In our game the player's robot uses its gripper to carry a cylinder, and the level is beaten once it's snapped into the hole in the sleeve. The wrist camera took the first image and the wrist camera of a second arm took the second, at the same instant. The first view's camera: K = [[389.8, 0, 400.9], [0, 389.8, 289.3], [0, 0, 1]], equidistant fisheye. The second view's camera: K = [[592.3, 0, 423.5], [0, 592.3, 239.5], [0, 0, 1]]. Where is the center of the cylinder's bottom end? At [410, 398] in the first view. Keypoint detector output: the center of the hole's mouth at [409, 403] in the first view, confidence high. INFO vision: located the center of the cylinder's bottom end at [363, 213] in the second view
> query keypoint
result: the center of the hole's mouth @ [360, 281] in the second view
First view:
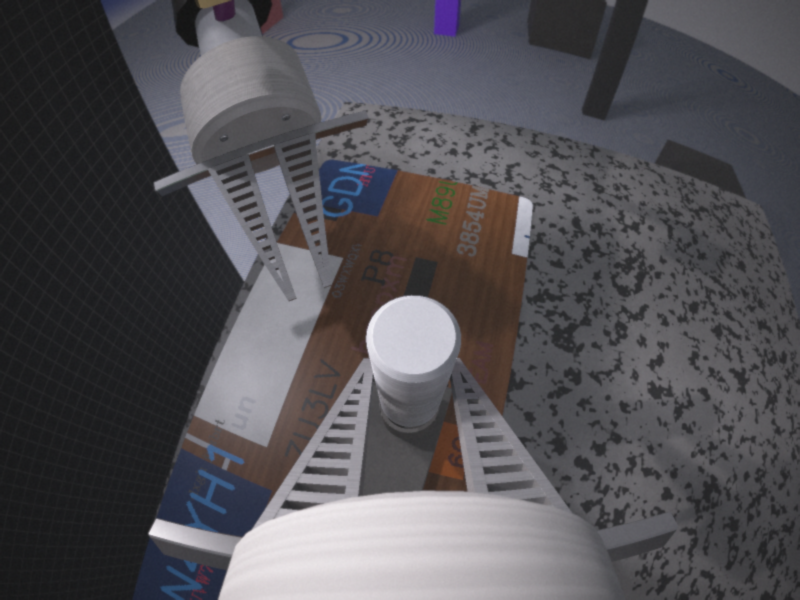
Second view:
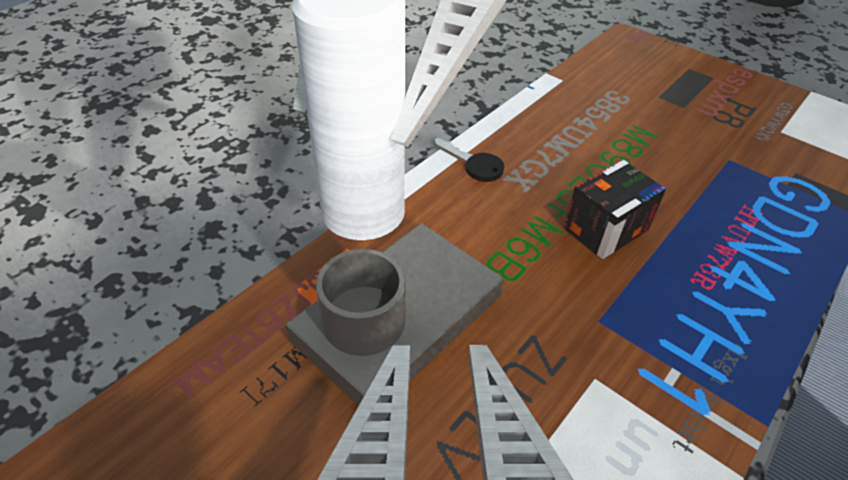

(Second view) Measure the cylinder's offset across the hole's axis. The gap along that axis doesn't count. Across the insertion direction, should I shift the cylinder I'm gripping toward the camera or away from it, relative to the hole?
I should shift it toward the camera.
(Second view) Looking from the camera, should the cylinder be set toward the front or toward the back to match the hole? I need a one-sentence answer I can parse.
It should be set toward the front.
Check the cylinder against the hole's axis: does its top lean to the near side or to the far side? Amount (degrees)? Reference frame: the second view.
0 degrees
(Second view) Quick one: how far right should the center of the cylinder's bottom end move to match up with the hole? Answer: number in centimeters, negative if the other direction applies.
-0.28
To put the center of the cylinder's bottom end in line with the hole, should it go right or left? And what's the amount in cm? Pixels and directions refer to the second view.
left, 0.28 cm
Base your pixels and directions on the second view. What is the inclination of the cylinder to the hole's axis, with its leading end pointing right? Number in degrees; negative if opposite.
0
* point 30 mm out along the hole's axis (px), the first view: [410, 389]
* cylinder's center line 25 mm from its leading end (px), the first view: [411, 383]
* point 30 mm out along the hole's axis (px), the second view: [356, 225]
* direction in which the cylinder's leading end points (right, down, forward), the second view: [-0.02, 0.69, 0.73]
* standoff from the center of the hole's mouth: 3.13 cm
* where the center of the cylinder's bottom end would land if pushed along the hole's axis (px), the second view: [367, 272]
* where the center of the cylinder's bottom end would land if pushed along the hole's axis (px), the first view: [409, 412]
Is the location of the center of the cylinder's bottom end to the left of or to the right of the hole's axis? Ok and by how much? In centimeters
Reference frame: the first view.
left, 0.02 cm
